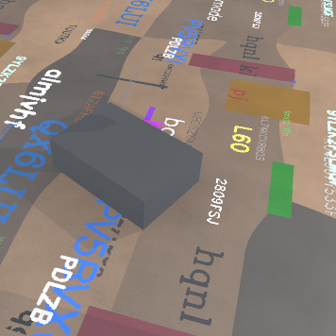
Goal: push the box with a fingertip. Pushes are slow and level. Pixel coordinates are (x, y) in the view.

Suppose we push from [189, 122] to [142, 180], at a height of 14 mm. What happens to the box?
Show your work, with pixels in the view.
In the view, it goes mostly down.
The center of mass is at [125, 160]. Projected to the push's height, it's at [125, 155].
The push's line passes right of the center of mass.
Pushing down, right of the center of mass, turns it clockwise.
Answer: It slides, and turns clockwise by about 40° (seen from above).
